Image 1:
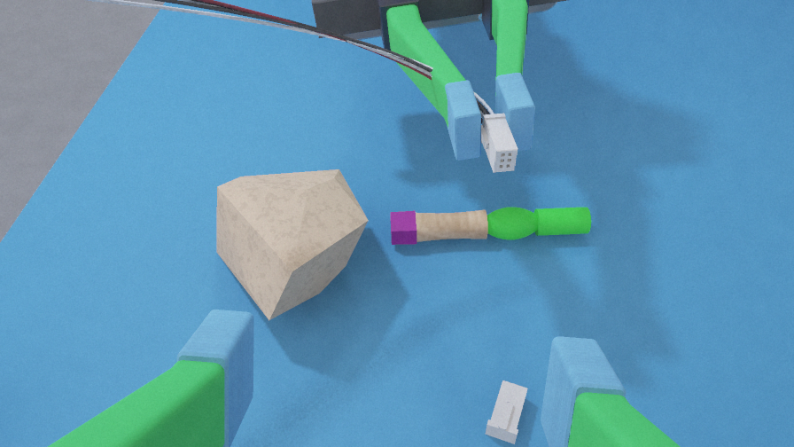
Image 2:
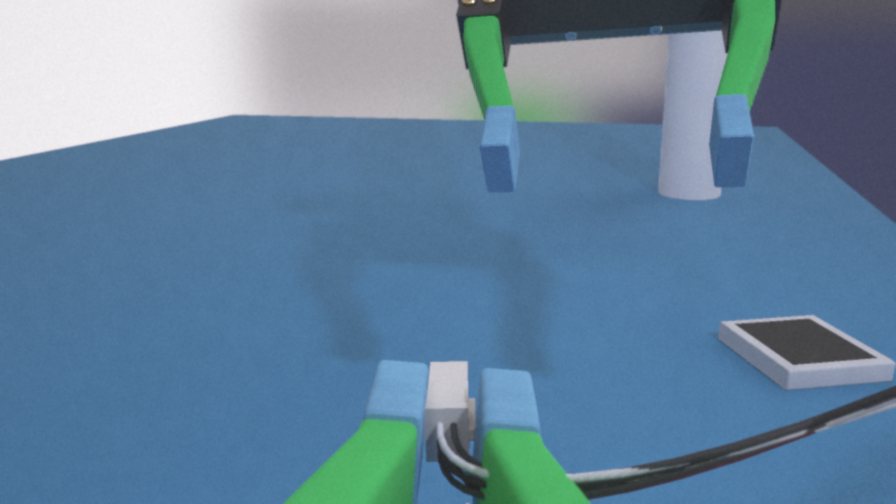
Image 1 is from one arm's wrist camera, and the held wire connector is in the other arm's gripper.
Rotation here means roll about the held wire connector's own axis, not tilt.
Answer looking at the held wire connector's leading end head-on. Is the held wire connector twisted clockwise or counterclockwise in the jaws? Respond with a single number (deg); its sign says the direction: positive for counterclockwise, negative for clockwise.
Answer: -6

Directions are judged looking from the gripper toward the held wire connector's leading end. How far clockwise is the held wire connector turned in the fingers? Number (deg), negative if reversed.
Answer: -6
